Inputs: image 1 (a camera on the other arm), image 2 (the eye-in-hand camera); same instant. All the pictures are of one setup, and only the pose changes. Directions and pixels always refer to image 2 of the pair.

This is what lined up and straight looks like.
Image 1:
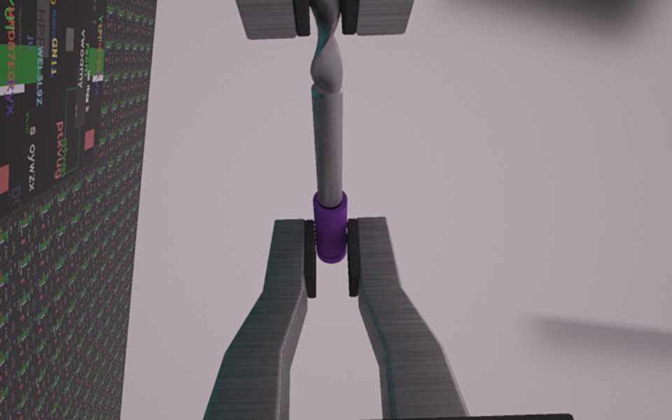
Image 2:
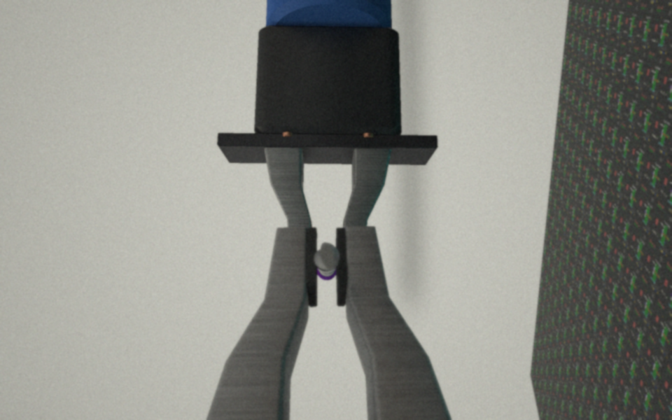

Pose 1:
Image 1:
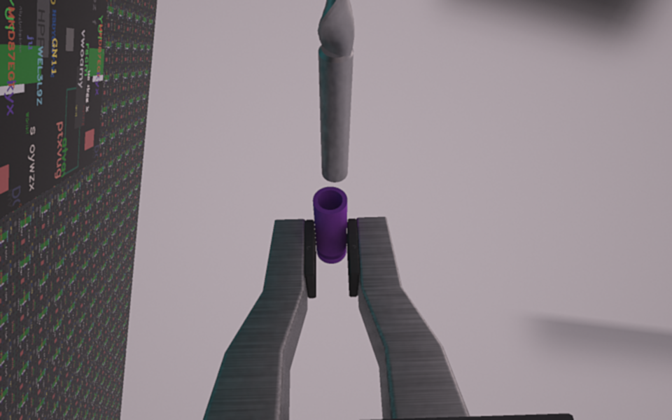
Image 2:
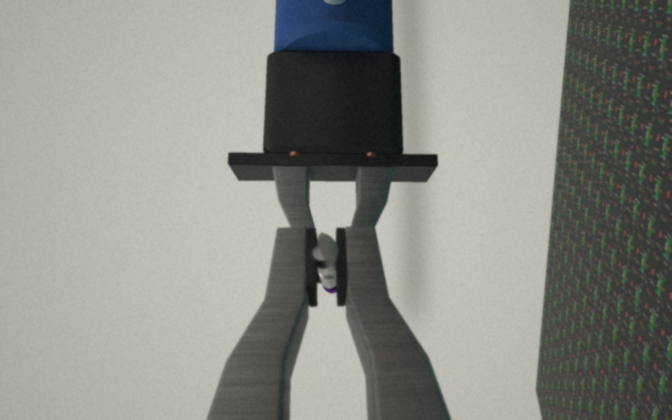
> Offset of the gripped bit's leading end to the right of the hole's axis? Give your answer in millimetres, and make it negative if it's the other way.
-1.2

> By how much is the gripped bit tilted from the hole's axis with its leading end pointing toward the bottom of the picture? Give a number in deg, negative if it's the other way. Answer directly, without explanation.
3.5
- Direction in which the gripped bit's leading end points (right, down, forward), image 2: [0.00, 0.25, 0.97]

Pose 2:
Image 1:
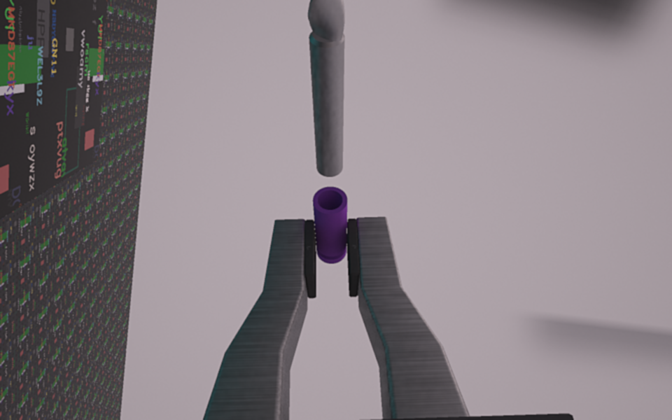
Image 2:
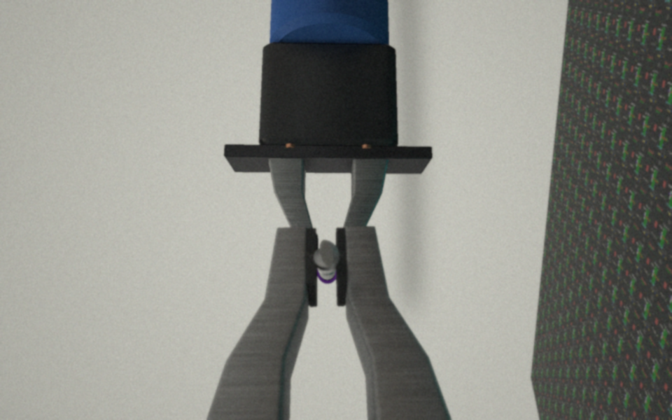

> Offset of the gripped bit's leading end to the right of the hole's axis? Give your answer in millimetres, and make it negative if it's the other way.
-0.1

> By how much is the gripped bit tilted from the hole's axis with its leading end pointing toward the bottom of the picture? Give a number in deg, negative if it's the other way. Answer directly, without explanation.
1.1
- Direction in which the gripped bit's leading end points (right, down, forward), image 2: [-0.02, 0.19, 0.98]

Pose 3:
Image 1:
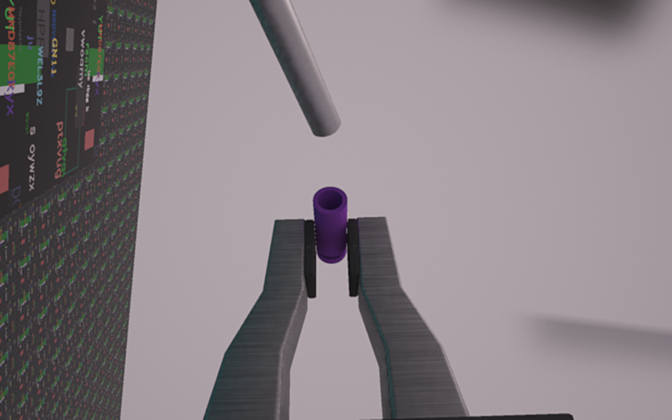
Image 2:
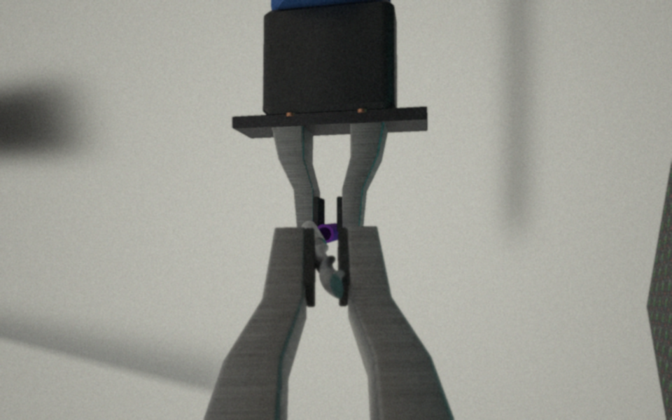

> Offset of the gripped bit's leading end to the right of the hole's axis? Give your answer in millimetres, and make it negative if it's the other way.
0.1

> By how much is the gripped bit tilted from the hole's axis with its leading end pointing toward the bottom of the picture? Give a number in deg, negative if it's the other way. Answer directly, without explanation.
-7.8
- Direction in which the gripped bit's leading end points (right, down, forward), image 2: [-0.14, -0.13, 0.98]

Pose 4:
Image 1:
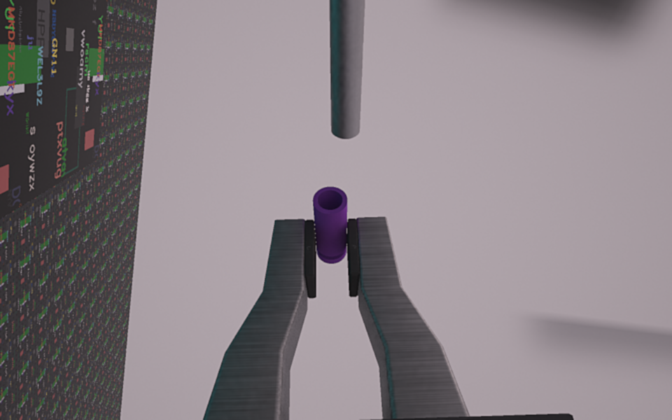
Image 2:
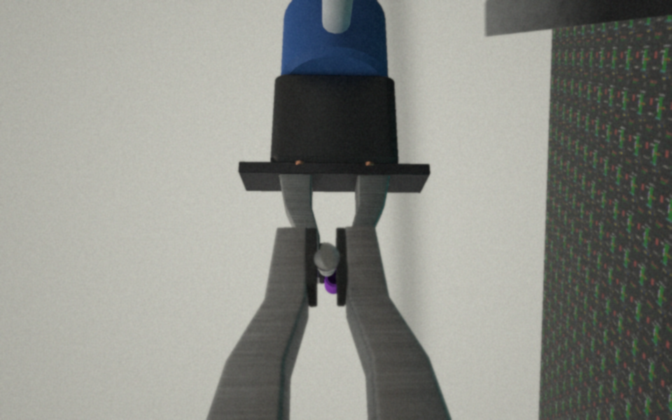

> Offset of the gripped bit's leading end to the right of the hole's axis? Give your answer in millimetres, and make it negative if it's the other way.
-3.6

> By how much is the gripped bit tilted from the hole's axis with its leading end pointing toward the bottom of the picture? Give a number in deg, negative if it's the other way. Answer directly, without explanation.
-8.1
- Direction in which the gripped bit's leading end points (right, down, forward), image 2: [-0.02, 0.16, 0.99]
